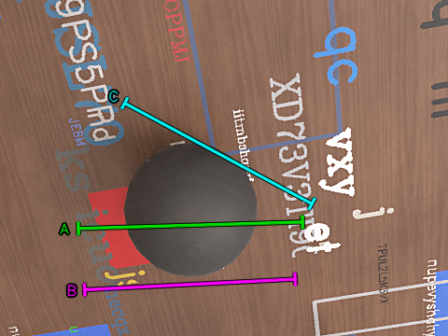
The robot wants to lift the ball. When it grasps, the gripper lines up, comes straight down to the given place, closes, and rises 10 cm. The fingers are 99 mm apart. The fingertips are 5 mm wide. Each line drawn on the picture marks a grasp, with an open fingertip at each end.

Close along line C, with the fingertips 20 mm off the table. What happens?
It slips out as the fingers close.
